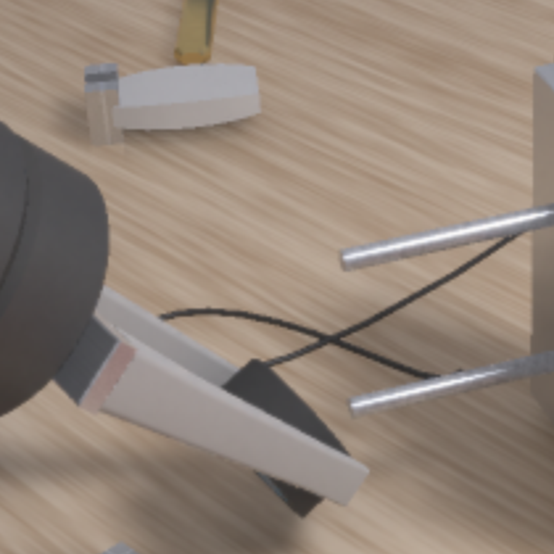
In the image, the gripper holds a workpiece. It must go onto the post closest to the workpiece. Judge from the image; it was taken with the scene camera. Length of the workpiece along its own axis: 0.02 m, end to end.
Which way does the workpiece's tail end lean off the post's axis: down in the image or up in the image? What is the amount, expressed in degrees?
29.7 deg down
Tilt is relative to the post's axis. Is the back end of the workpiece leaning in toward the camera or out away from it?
away
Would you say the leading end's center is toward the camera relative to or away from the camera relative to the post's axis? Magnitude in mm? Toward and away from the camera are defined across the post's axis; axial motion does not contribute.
Unclear from this view: somewhere between 10.0 mm toward and 3.0 mm away. I'd look again from closer, or from another side.
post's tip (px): (350,408)
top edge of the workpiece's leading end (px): (254,356)
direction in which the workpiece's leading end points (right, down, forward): [0.73, -0.68, 0.05]
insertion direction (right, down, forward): [0.96, -0.23, 0.18]
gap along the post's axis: 11.8 mm
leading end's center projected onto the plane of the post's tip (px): (348,402)
